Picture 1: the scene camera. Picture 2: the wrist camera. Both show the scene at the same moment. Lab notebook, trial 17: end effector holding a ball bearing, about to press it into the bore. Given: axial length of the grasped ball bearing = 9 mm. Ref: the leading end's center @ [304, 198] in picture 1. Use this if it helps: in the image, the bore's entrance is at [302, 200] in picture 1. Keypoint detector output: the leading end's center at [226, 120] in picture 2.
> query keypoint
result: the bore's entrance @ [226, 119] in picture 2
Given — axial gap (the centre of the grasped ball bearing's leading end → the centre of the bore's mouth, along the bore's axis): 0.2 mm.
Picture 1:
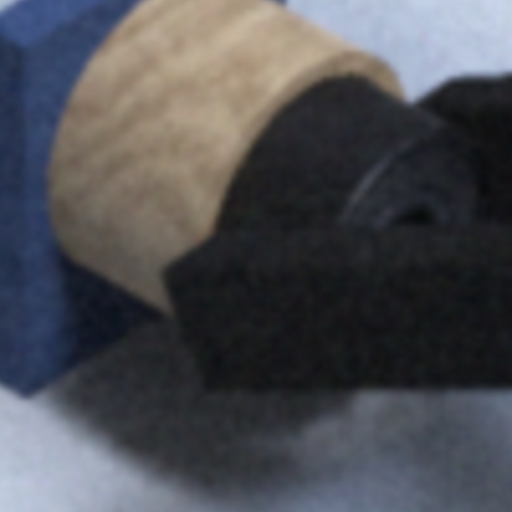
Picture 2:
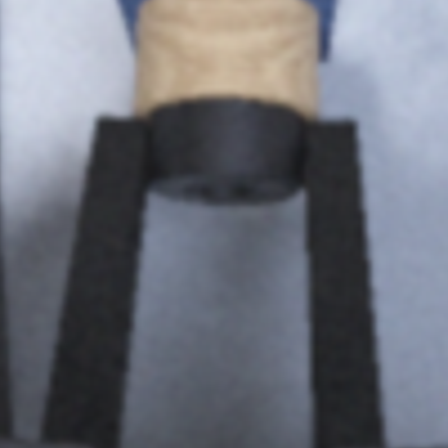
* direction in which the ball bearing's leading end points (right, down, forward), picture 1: [-0.77, -0.38, 0.51]
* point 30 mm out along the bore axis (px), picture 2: [222, 360]
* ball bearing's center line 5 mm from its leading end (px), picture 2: [225, 159]
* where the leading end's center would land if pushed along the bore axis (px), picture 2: [226, 119]
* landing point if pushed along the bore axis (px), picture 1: [303, 197]
